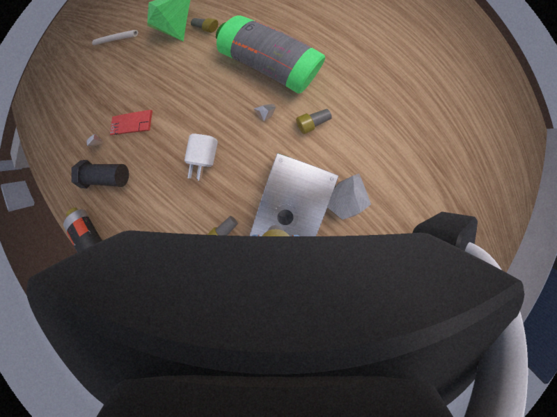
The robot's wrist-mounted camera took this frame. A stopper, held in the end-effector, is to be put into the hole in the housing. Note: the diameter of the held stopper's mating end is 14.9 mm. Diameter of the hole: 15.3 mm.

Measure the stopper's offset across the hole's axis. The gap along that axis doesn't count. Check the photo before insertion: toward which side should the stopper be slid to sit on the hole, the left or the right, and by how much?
The right, 9 mm
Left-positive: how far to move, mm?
-9 mm
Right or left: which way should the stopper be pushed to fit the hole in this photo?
It should be pushed to the right.
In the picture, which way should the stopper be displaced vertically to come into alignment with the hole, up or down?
Up
